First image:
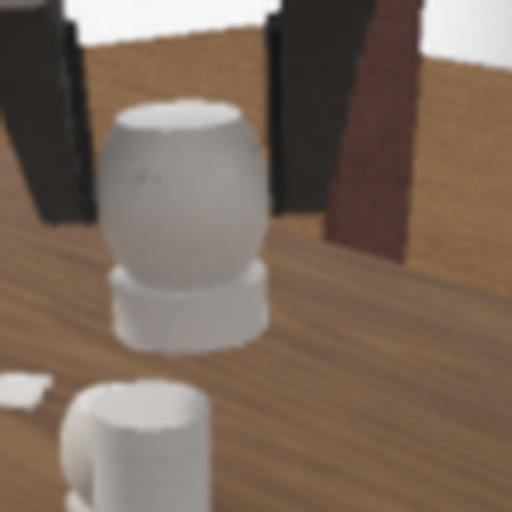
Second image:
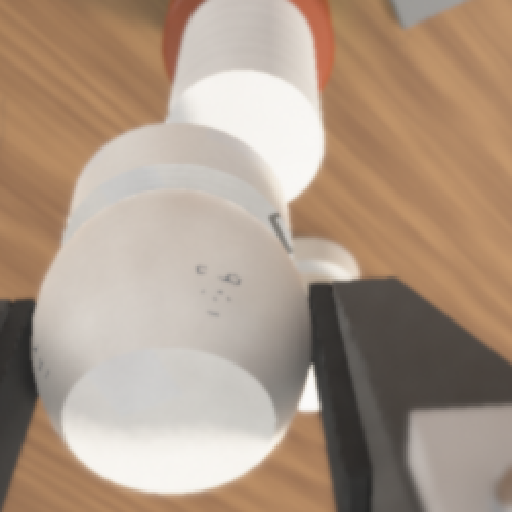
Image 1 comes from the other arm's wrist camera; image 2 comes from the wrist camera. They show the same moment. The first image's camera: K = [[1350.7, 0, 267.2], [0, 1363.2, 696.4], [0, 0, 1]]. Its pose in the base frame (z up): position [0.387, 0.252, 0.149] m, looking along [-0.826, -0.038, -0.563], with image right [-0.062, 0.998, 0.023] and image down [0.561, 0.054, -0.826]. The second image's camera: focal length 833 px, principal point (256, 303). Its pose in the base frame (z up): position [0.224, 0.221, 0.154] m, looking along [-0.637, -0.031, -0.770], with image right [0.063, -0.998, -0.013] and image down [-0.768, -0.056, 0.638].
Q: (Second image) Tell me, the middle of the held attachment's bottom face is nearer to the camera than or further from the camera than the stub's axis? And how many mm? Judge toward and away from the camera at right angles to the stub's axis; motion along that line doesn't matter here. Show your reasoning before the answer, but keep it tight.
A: The second image: leading end at (181, 218), stub at (243, 145)
The first image: leading end at (191, 327), stub at (149, 404)
Let g be the gap along the axis, d the offset away from the second image's camera, and s the offset to the right in the second image
s ≈ -6.7 mm
In the second image it looks 8.7 mm out along the axis: 0.48 g + 0.87 d + 0.06 s = 8.7
In the first image it looks 12.3 mm out along the axis: 0.93 g + 0.37 d + 0.08 s = 12.3
Solving: g = 12.4 mm, d = 3.6 mm
=> Further, 3.6 mm

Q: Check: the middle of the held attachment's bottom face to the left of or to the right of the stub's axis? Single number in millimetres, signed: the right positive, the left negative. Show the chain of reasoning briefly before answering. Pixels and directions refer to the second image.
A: Leading end at (181, 218), stub at (243, 145)
Gap along the axis ≈ 12.4 mm
Pushed straight on, it lands at (188, 164)
Its miss has a component of 52.3 px to the left
Scale that way ≈ 7.82 px/mm
Offset = 52.3 / 7.82 = 6.7 mm
=> -6.7

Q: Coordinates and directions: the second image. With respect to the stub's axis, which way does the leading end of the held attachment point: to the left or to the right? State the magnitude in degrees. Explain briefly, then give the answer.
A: Leading end at (181, 218)
30 mm back along its center line: (171, 403)
If it were straight, that would be at (153, 404)
The difference has a component of 17.7 px to the right
At about 11.17 px/mm, that's 17.7 / 11.17 = 1.6 mm
Its tail end leans asin(1.6 / 30) = 3° that way, so its leading end points to the left
=> Left, 3°

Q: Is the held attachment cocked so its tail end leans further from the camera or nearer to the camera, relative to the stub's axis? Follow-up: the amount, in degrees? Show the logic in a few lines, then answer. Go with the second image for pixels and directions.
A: If it were straight, the held attachment would be seen about 34° from end-on
It's seen about 34° from end-on
Its tail end leans 34 - 34 = 0°
=> 0°
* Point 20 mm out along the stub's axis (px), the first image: (146, 285)
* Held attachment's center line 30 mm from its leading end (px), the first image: (179, 134)
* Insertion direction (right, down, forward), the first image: [-0.02, 0.83, 0.56]
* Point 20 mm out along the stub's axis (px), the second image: (238, 236)
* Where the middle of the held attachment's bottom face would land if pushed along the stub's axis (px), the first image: (192, 399)
